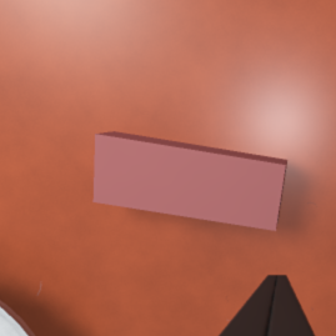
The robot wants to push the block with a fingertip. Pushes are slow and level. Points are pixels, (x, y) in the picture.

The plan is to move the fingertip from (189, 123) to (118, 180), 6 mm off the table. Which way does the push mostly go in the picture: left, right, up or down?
left

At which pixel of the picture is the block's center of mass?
(193, 180)

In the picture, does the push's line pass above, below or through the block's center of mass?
Above it

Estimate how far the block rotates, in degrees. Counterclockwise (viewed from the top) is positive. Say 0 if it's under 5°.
27
